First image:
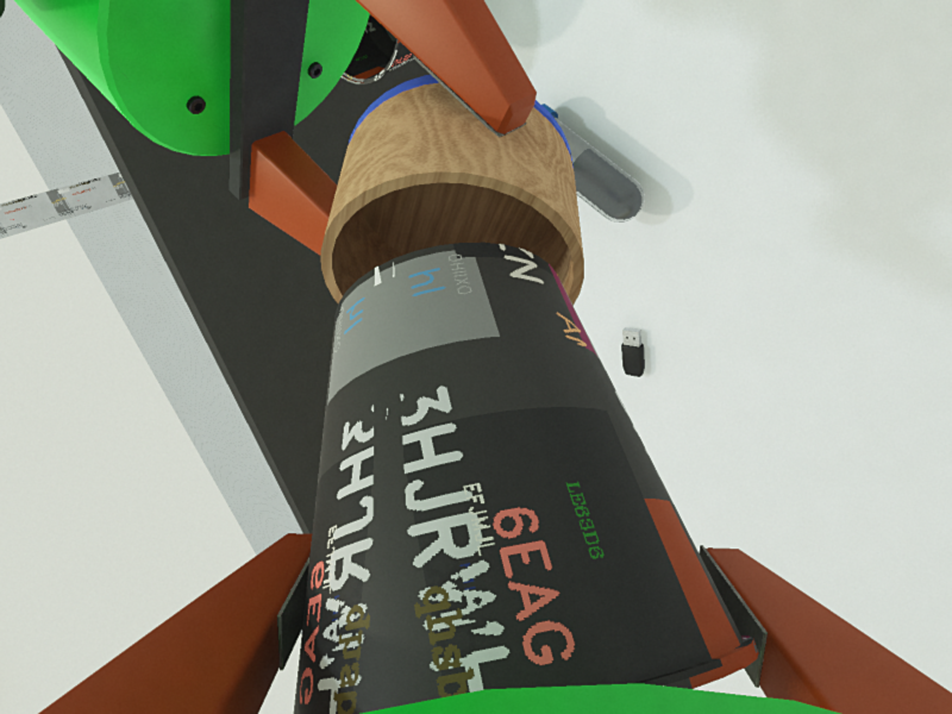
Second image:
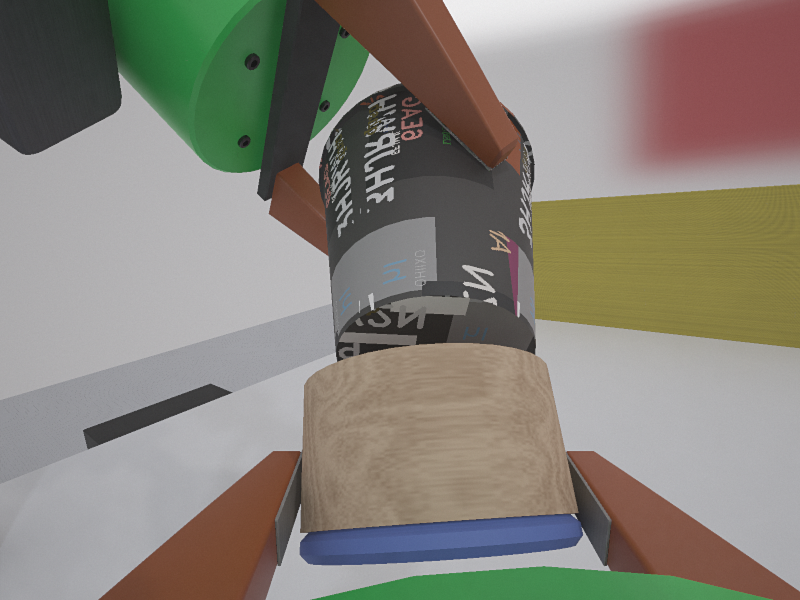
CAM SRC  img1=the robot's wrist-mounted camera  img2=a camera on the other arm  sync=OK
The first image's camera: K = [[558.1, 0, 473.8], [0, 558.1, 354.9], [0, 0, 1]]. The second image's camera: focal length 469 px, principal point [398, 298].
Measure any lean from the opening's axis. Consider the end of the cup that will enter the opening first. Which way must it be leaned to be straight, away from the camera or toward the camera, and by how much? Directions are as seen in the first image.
Away from the camera, 8°
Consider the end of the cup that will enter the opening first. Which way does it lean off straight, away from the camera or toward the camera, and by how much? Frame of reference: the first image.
Toward the camera, 8°
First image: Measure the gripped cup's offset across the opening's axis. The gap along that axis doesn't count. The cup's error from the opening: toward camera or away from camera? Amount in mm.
Away from camera, 3.3 mm.
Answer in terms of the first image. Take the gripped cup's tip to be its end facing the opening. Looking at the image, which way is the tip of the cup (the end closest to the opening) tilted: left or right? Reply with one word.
left
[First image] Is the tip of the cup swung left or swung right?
It's swung left.
